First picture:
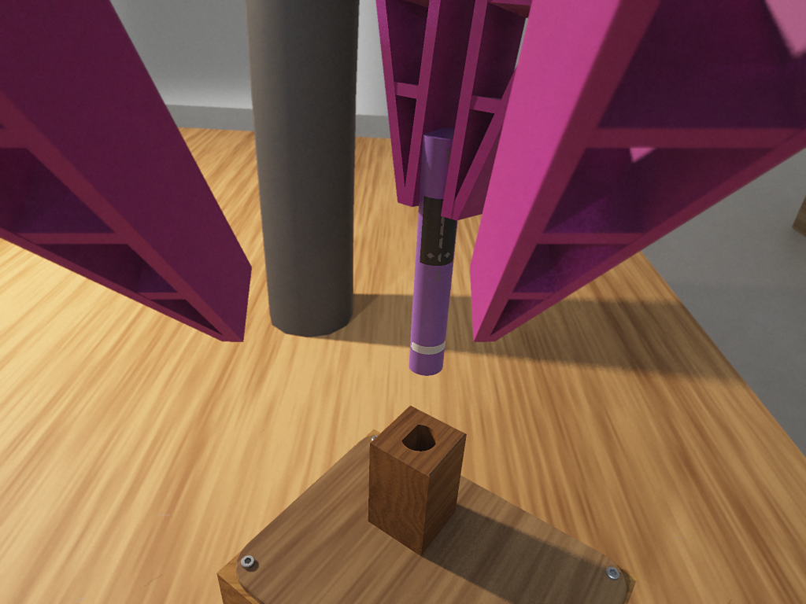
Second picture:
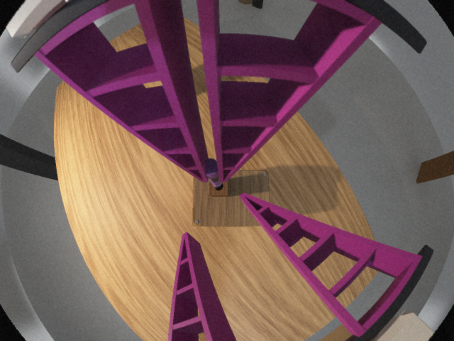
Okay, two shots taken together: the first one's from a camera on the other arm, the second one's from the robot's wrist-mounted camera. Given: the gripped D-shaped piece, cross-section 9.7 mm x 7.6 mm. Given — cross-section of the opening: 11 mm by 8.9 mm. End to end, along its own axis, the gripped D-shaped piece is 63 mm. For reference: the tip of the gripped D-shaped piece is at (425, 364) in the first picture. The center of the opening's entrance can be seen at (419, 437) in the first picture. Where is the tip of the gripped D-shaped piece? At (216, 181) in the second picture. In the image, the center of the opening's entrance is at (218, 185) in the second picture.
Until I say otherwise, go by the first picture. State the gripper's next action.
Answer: It's lined up and straight, so slide it straight in.
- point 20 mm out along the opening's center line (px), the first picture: (423, 385)
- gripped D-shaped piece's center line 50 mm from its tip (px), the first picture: (439, 190)
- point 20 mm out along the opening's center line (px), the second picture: (217, 183)
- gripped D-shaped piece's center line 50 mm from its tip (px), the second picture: (212, 171)
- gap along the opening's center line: 27 mm
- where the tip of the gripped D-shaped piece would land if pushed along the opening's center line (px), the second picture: (218, 185)
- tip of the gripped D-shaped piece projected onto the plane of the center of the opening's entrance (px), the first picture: (419, 436)
